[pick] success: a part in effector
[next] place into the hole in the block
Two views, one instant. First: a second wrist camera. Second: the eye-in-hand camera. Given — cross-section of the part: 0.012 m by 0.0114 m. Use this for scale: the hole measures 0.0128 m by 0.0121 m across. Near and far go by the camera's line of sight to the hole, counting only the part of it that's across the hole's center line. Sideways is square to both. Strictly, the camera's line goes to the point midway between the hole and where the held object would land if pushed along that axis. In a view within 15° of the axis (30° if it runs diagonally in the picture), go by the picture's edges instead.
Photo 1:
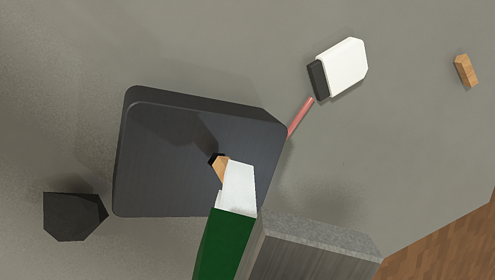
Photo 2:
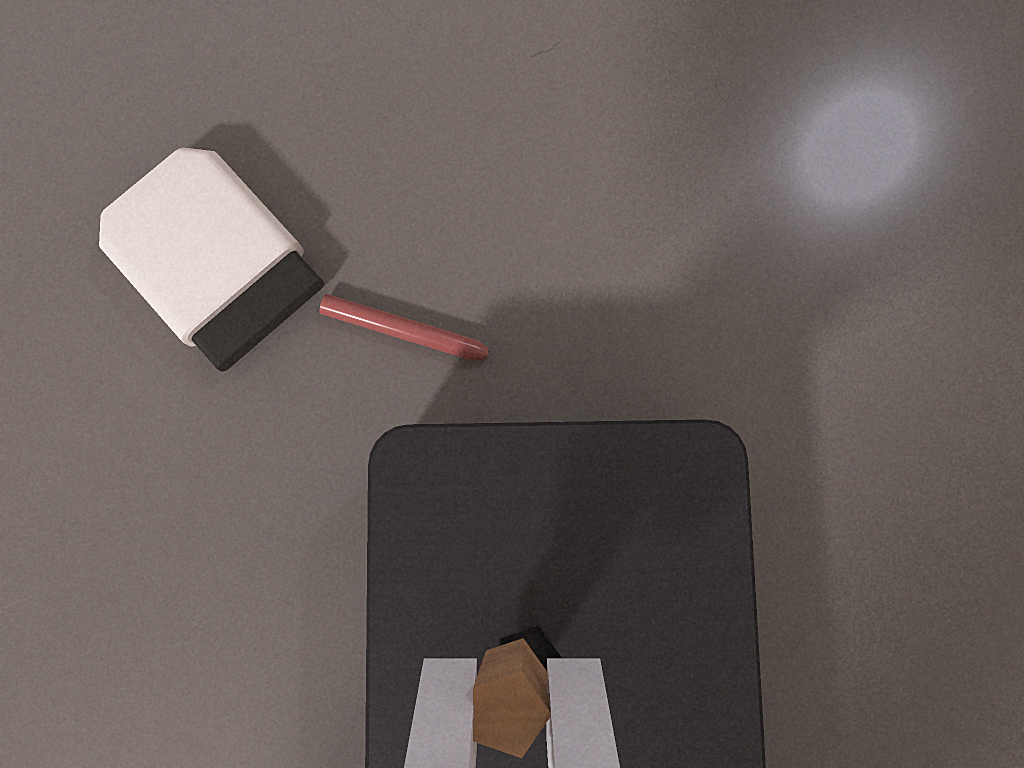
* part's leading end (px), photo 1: (221,163)
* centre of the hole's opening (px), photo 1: (217,160)
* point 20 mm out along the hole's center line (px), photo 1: (226,176)
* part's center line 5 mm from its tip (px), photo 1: (223,167)
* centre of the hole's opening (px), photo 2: (528,658)
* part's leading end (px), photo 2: (513,670)
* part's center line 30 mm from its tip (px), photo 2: (509,701)
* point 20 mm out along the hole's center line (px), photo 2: (529,675)
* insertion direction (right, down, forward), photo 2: [0.01, 0.16, 0.99]
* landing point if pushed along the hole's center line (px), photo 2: (513,663)
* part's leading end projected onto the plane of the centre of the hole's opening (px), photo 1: (217,156)
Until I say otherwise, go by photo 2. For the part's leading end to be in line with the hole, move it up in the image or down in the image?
up
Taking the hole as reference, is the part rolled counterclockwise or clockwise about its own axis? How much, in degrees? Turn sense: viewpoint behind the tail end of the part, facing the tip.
clockwise, 1 deg
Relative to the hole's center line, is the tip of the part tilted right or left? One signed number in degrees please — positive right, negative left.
1
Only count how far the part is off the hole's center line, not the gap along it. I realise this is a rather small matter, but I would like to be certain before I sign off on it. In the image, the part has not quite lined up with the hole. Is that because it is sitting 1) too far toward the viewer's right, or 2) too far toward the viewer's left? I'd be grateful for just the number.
2
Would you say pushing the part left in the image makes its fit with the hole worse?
Yes
